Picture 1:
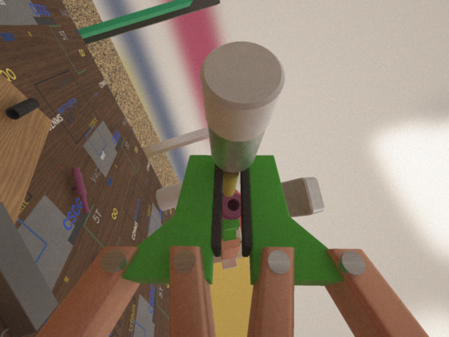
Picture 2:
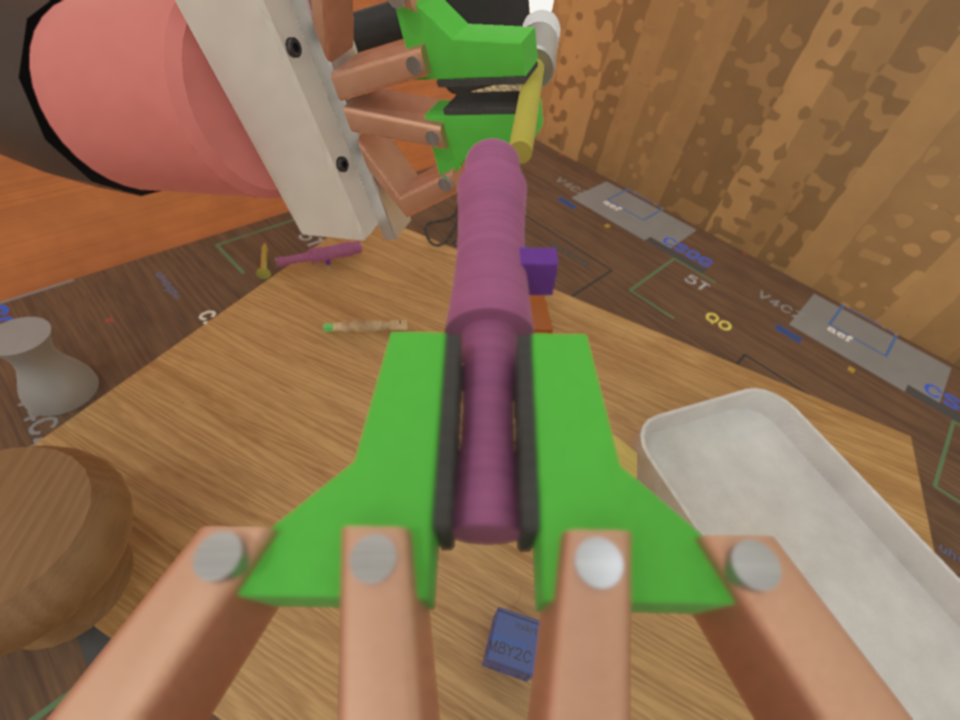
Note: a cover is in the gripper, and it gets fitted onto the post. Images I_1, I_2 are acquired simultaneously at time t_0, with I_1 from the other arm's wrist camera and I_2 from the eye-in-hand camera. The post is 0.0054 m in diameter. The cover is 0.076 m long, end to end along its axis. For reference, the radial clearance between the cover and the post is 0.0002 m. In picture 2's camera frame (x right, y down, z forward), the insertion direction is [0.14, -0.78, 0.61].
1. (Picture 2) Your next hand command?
Swing the cover's tail end 7° left, pivoting on its leading end. Shift the cover 5.4 mm right and 0.7 mm away from the camera. Then slide it straight on.
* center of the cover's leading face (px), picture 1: (233, 204)
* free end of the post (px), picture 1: (228, 190)
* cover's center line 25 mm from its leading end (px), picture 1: (229, 207)
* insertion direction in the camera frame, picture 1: [0.02, -0.34, -0.94]
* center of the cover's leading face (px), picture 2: (492, 163)
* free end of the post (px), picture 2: (520, 152)
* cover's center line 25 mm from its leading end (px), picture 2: (491, 242)
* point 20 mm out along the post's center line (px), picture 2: (510, 205)
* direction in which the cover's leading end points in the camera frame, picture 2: [0.02, -0.81, 0.59]
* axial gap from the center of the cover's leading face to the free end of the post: 7.7 mm
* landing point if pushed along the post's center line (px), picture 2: (496, 144)
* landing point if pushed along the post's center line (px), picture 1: (234, 201)

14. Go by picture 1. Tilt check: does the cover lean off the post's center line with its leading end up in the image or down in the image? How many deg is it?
6° down

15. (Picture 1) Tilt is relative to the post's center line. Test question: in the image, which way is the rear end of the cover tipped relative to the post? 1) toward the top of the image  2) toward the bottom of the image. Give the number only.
1
